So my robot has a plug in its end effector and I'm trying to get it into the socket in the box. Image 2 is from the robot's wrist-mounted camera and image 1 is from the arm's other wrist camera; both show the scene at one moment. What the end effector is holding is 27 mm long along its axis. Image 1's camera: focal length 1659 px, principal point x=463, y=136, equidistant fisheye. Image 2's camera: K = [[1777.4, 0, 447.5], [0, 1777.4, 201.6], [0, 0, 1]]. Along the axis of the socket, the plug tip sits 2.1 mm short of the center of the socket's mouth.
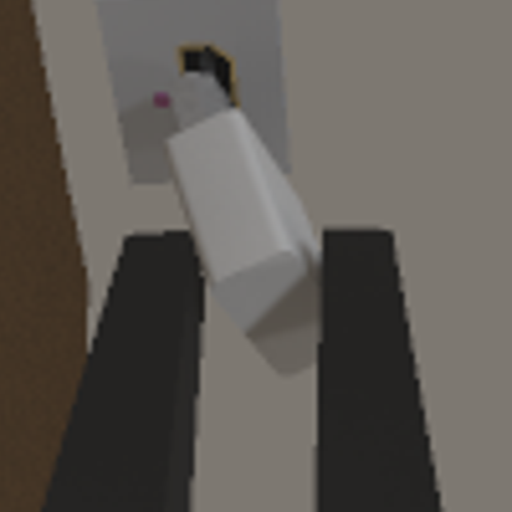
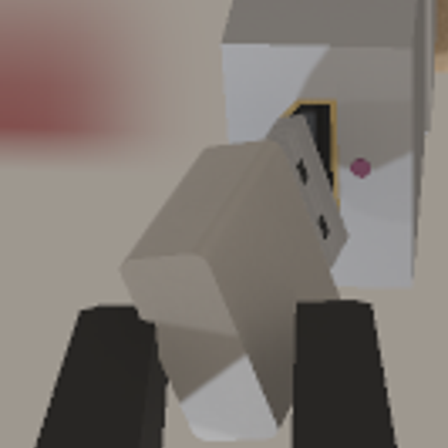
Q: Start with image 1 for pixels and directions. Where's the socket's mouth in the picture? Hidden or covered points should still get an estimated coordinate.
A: x=210, y=94
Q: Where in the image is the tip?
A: x=210, y=110
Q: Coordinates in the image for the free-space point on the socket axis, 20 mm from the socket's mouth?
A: x=215, y=245
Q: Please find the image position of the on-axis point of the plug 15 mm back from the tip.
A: x=249, y=218
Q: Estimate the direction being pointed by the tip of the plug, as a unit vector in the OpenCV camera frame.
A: [-0.35, -0.72, 0.60]
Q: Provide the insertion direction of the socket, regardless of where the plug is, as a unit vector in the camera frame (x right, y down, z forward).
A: [-0.12, -0.74, 0.66]
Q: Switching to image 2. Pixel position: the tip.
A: x=306, y=177
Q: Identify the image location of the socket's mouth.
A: x=308, y=165
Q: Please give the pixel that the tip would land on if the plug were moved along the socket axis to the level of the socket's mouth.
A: x=308, y=165
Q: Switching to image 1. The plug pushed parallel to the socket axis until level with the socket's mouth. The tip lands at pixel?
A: x=210, y=95
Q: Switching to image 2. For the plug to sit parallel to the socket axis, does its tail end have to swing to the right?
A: yes
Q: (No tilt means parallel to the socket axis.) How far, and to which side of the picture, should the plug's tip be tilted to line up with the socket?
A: 13.3° to the left
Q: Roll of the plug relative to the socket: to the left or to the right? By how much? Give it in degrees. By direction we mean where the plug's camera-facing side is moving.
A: 17.7° left
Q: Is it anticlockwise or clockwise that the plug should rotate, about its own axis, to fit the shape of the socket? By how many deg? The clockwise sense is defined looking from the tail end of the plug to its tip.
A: 17.7° clockwise
